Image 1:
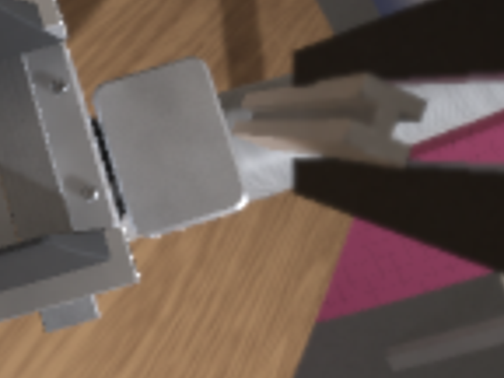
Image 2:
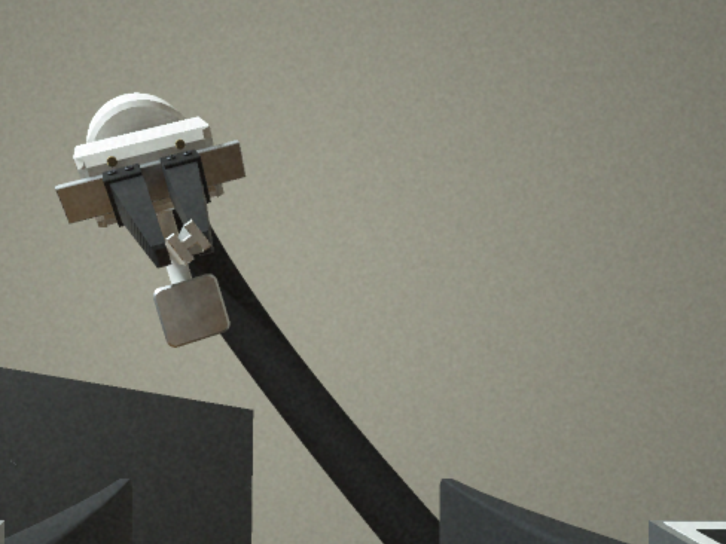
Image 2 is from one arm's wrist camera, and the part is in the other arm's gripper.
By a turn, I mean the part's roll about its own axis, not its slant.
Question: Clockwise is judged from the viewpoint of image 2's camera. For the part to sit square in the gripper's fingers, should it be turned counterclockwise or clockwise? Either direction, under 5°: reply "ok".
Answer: Clockwise
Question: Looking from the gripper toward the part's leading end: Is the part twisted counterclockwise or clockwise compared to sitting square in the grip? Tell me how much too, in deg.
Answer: 21° clockwise
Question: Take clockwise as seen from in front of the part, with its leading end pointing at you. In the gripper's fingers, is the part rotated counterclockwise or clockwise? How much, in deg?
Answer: 21° counterclockwise
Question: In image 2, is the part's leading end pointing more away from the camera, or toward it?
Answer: Toward
